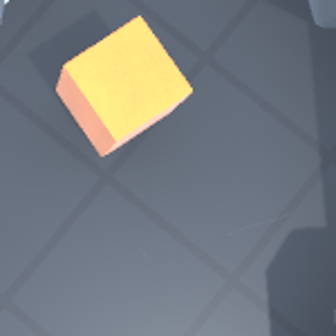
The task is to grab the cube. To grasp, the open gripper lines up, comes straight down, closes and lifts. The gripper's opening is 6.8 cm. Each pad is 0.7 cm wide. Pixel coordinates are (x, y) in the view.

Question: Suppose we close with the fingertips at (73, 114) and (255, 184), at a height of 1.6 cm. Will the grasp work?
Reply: No
